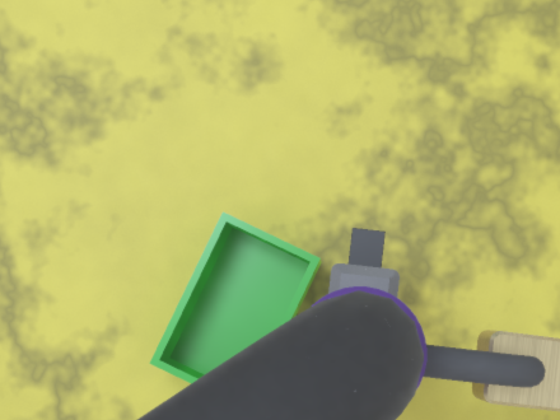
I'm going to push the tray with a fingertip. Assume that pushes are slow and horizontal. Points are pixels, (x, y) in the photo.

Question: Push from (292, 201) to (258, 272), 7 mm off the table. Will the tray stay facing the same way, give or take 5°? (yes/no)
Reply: yes
